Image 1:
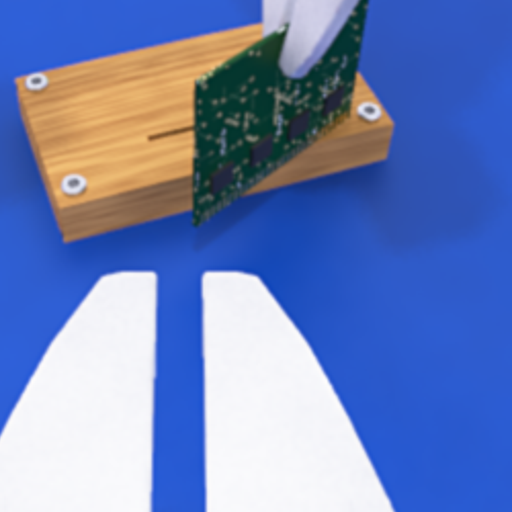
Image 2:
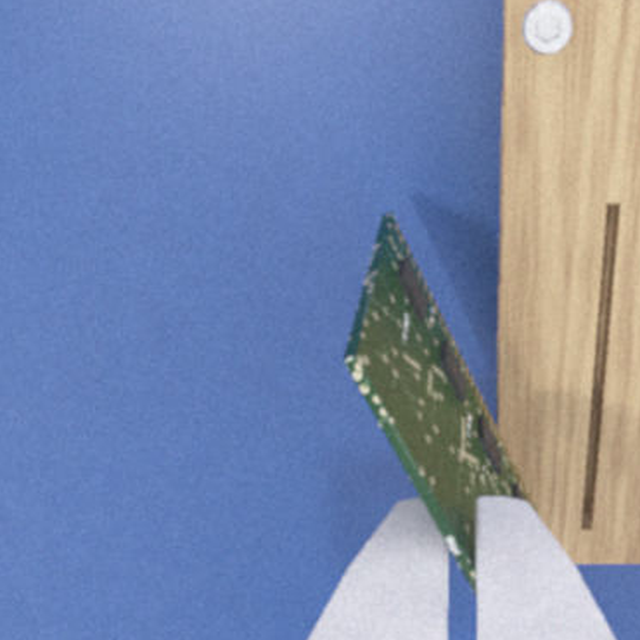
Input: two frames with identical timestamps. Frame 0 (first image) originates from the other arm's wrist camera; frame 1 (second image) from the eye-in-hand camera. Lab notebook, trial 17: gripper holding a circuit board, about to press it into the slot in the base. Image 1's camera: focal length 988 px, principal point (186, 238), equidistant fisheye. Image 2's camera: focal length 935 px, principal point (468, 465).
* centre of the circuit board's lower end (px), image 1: (275, 168)
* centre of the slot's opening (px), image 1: (249, 114)
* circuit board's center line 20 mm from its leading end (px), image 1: (280, 115)
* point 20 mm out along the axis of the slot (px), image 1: (253, 61)
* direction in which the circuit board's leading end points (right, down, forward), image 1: [-0.01, 0.63, 0.78]
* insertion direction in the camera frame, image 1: [-0.01, 0.63, 0.78]
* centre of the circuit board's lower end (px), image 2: (467, 376)
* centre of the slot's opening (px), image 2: (598, 383)
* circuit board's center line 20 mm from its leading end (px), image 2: (466, 438)
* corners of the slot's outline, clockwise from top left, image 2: (606, 206), (620, 206), (592, 527), (580, 527)
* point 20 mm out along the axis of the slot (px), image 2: (613, 445)
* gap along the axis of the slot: 0.1 mm
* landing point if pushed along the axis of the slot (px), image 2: (467, 376)
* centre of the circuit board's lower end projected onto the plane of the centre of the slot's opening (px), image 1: (275, 168)
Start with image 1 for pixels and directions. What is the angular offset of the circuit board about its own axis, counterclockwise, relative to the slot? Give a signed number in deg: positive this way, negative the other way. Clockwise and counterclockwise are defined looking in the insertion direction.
+24
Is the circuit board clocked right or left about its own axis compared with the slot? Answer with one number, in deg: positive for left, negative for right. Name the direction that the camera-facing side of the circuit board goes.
-24
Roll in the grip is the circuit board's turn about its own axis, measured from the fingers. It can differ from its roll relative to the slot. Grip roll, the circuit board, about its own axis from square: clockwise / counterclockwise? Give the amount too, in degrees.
24° counterclockwise
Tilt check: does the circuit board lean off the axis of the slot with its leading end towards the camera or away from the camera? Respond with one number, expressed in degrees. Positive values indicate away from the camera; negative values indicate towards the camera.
0
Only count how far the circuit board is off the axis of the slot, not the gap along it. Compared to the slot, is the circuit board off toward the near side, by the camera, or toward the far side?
Toward the near side, 20.2 mm.
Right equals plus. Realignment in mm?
-8.4 mm
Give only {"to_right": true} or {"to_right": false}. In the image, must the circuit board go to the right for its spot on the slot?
{"to_right": false}
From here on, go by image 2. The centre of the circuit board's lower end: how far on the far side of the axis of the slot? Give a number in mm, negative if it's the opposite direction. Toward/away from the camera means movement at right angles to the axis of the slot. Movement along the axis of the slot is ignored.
-4.3
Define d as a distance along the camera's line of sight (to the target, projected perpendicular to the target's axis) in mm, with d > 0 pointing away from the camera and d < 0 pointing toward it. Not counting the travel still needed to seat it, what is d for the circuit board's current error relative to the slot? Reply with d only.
-4.3
